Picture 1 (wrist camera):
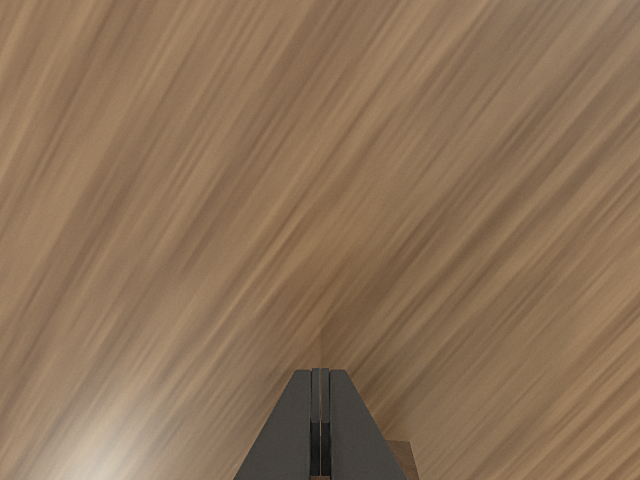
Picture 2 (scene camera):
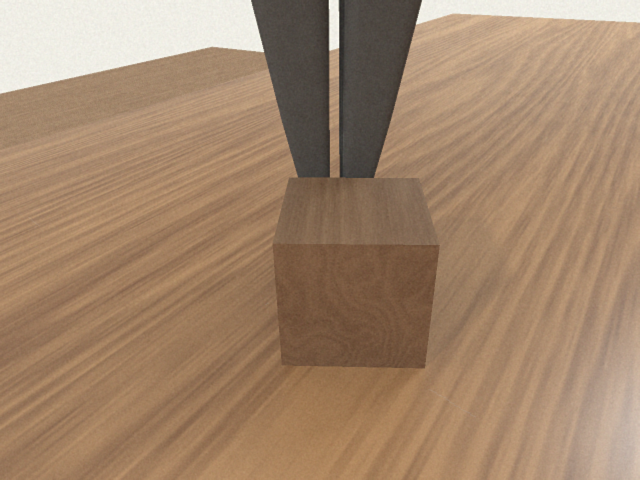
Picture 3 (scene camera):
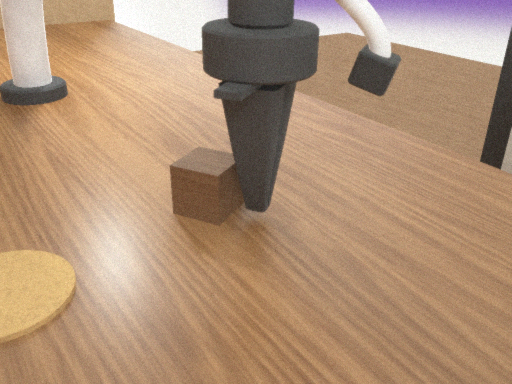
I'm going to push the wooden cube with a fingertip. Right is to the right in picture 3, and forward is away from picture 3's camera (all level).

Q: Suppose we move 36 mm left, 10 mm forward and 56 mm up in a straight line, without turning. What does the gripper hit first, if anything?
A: The wooden cube
